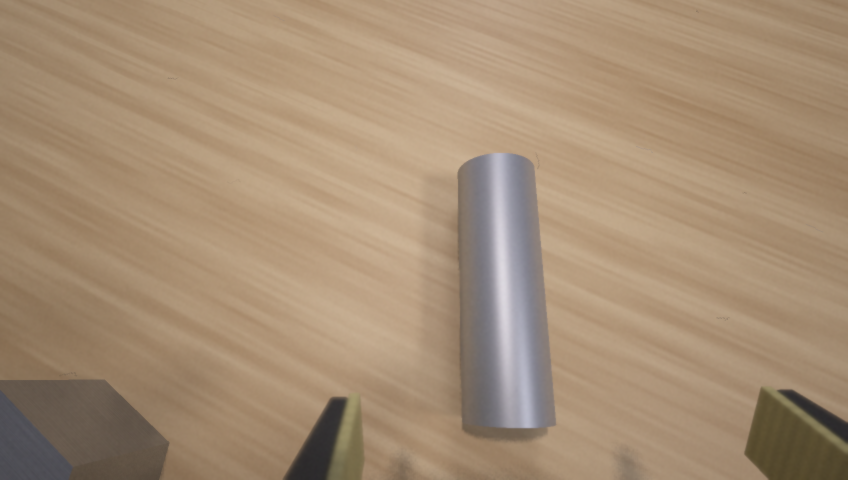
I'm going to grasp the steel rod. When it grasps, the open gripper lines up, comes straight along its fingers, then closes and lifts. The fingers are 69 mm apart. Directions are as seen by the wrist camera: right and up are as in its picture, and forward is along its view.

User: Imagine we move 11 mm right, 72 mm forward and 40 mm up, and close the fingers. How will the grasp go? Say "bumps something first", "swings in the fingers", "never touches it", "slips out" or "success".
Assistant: slips out

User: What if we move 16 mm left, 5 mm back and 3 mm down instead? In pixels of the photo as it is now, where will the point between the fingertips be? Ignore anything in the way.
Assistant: (470, 454)

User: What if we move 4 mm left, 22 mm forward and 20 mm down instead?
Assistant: (506, 466)
